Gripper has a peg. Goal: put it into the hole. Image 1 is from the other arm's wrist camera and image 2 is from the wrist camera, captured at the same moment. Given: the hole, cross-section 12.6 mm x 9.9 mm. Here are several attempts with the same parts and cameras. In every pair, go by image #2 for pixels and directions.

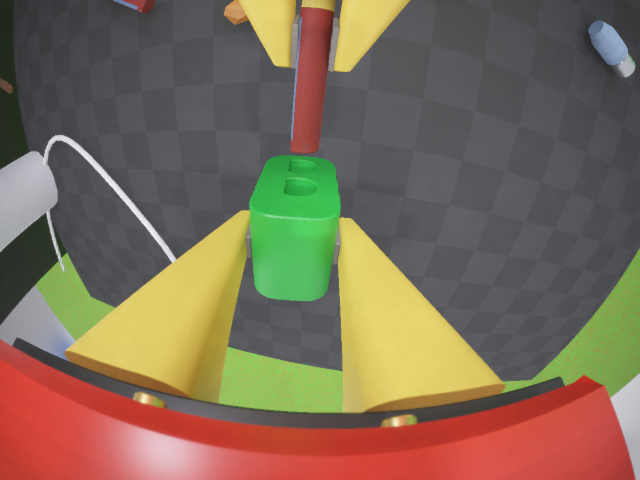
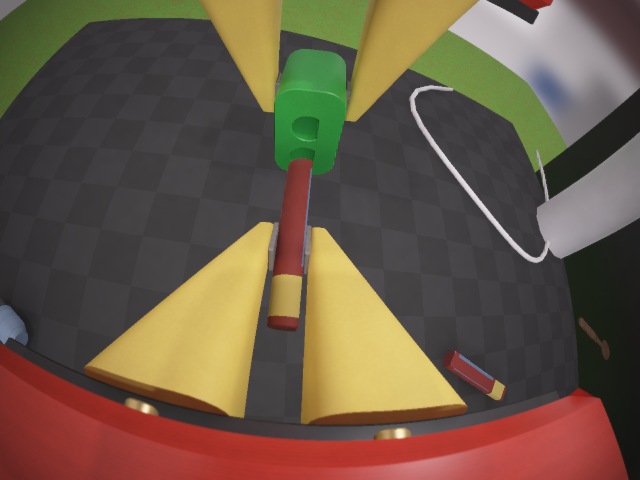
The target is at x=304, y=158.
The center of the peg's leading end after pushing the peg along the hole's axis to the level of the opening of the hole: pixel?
x=304, y=153
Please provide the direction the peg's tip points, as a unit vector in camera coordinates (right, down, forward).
[0.06, -0.90, 0.42]

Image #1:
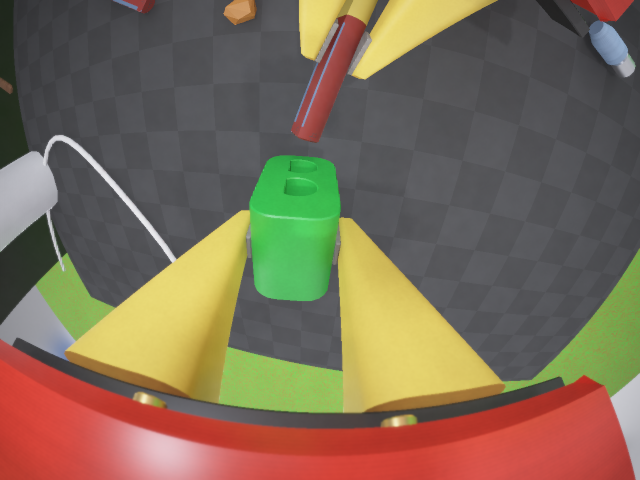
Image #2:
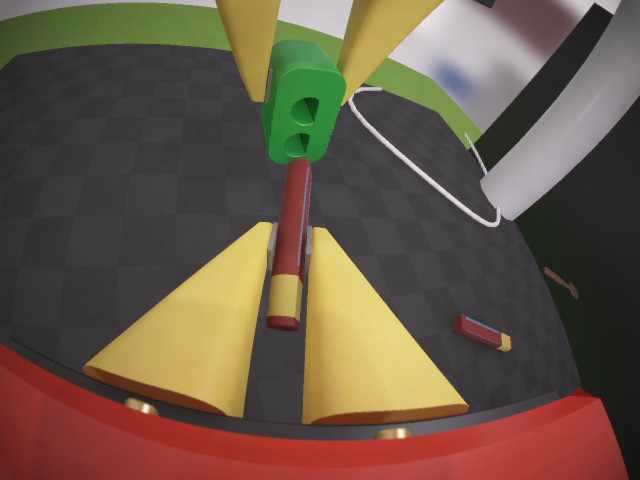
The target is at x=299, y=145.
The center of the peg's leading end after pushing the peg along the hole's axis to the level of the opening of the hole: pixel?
x=297, y=151
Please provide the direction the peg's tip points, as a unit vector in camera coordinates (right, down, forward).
[0.06, -0.90, 0.42]

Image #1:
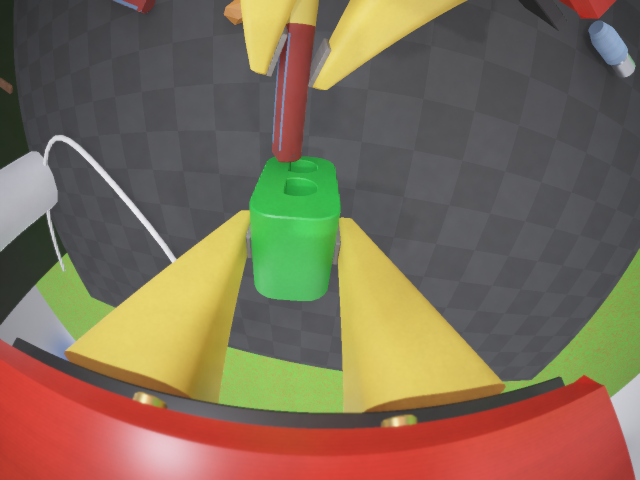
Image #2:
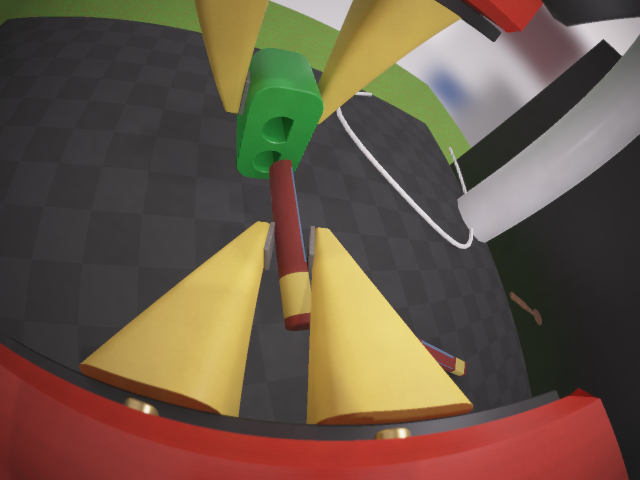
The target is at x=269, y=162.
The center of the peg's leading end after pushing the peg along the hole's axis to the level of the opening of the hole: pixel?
x=282, y=163
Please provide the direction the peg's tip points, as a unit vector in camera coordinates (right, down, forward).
[-0.16, -0.88, 0.44]

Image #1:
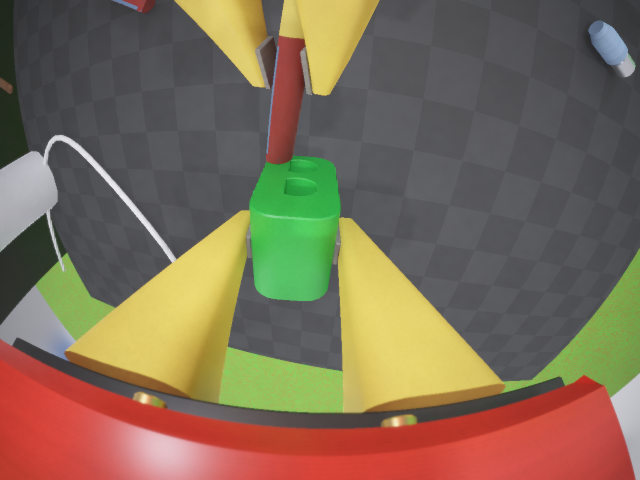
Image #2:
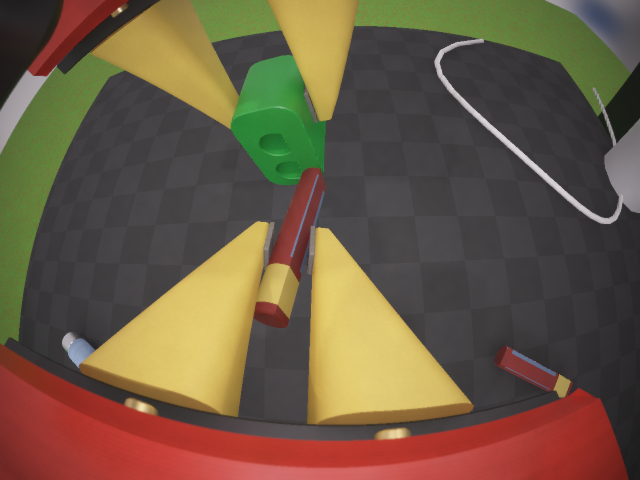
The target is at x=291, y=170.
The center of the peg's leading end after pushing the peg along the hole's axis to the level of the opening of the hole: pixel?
x=316, y=174
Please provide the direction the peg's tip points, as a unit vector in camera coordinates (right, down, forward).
[0.20, -0.78, 0.59]

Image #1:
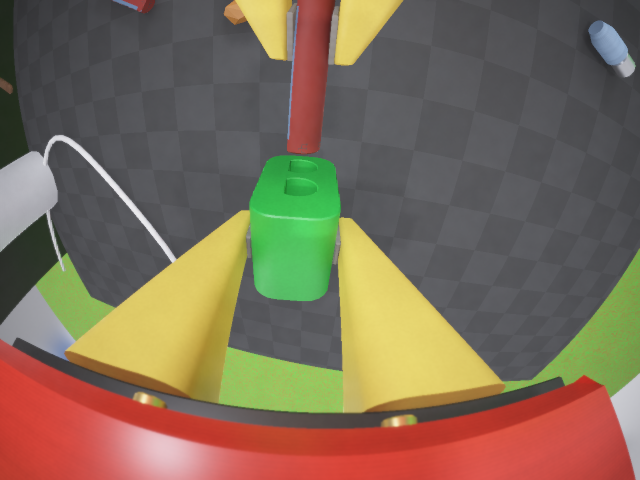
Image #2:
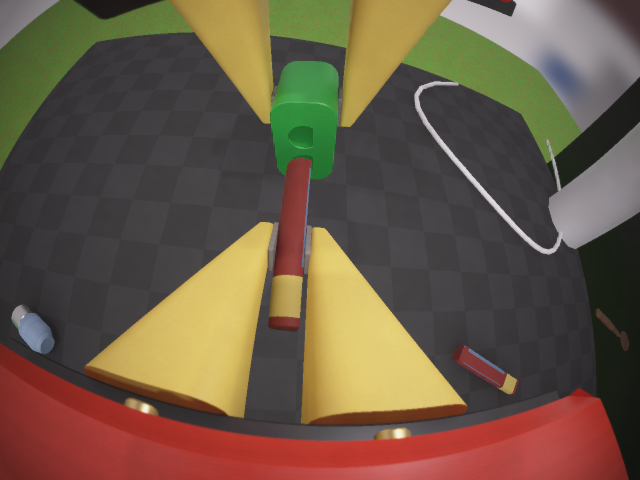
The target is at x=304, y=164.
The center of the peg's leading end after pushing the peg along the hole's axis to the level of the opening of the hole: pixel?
x=304, y=148
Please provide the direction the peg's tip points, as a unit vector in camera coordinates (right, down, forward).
[0.05, -0.91, 0.41]
